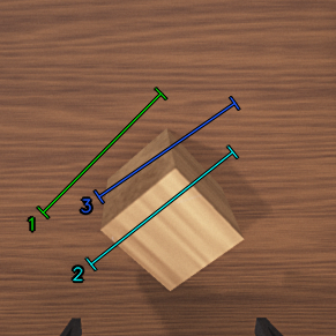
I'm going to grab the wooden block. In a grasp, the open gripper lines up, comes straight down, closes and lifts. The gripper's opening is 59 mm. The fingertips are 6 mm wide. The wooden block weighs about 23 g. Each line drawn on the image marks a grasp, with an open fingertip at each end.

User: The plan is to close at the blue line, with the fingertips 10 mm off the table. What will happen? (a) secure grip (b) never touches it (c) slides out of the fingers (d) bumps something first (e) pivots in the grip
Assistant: a
